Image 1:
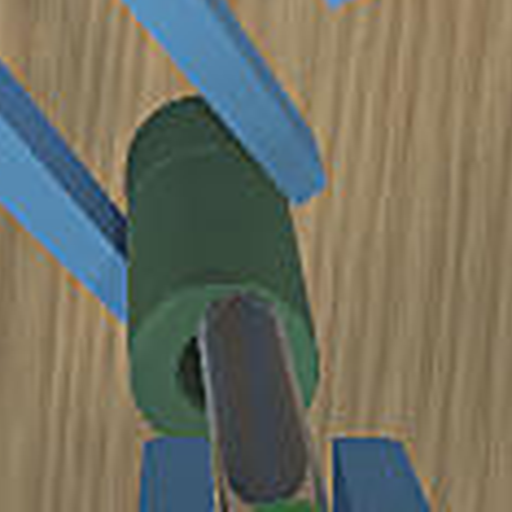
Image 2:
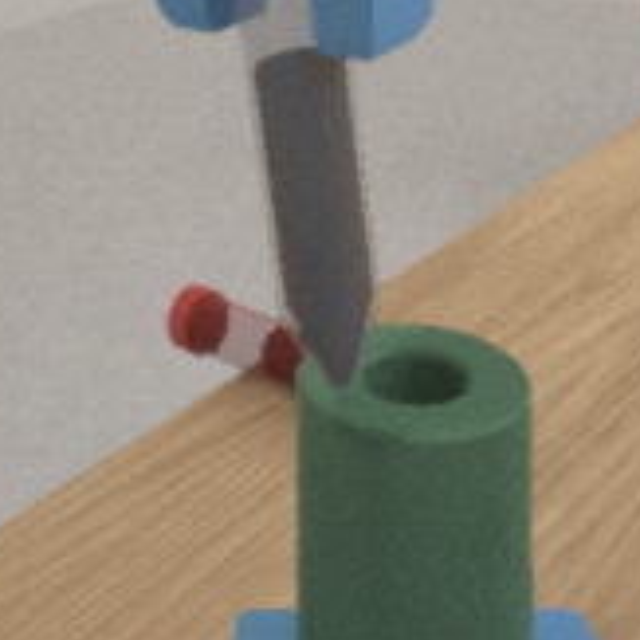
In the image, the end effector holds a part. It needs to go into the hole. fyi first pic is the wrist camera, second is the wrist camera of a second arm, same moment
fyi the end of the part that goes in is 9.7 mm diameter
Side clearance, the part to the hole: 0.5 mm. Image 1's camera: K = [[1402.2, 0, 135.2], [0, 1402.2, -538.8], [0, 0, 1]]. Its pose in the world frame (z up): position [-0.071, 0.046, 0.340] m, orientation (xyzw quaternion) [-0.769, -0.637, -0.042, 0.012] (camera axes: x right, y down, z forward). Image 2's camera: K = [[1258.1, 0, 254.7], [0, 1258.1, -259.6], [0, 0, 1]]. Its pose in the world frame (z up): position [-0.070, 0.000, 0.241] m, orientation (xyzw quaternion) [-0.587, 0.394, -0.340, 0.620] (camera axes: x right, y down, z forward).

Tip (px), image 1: [235, 299]
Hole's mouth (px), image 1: [224, 370]
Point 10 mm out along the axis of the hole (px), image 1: [231, 436]
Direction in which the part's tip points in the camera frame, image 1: [-0.02, 0.11, 0.99]
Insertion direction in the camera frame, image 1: [-0.02, -0.10, 1.00]
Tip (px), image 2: [341, 388]
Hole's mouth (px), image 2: [413, 374]
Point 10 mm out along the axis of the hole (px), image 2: [413, 273]
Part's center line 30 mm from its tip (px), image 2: [301, 84]
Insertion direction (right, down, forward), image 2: [0.00, 1.00, -0.01]
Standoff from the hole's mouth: 2.8 mm
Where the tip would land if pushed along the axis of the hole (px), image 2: [341, 418]
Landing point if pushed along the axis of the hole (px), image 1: [233, 282]

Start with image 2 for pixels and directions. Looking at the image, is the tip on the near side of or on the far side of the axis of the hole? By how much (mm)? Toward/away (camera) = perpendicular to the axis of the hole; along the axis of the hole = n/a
Near side, 9.0 mm

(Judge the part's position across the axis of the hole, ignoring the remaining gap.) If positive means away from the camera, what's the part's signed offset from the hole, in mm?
-9.0 mm

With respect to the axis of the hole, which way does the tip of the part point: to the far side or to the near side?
Far side

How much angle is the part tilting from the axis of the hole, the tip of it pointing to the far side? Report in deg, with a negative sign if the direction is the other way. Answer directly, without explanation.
10

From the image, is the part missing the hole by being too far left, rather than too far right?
Yes

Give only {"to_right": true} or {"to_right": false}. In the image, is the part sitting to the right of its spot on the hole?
{"to_right": false}

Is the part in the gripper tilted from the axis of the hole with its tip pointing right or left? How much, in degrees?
Right, 7 degrees
